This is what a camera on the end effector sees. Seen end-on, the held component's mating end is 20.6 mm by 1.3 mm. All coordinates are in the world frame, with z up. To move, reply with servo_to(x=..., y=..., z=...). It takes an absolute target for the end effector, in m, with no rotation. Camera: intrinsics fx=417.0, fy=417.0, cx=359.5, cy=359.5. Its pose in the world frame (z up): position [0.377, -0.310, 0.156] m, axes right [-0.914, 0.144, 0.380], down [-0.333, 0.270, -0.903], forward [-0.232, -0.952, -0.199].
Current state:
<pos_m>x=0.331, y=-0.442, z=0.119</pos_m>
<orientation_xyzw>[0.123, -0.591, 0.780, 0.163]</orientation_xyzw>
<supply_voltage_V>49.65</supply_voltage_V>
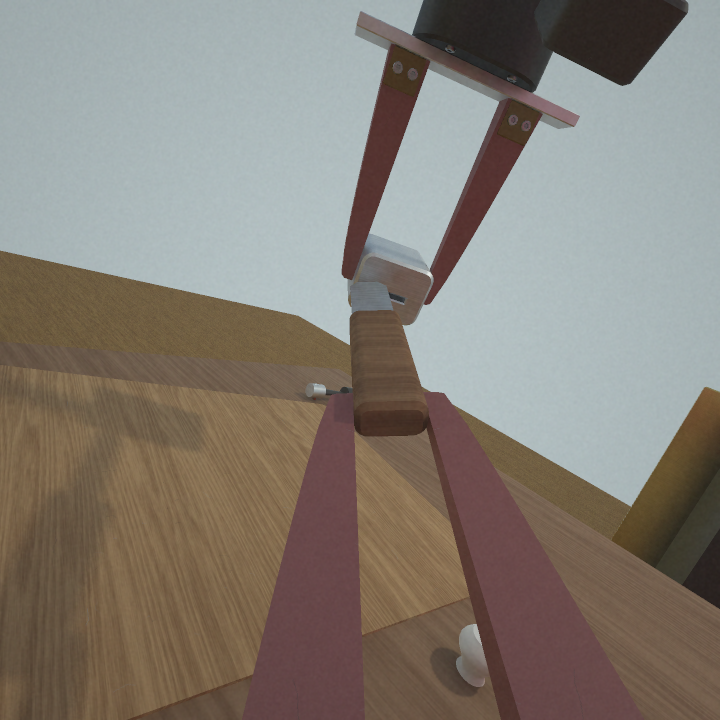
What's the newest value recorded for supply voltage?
49.65 V
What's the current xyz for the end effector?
x=0.331, y=-0.442, z=0.119
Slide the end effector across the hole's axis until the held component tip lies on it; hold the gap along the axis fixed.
servo_to(x=0.316, y=-0.443, z=0.116)
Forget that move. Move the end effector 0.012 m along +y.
servo_to(x=0.331, y=-0.430, z=0.119)
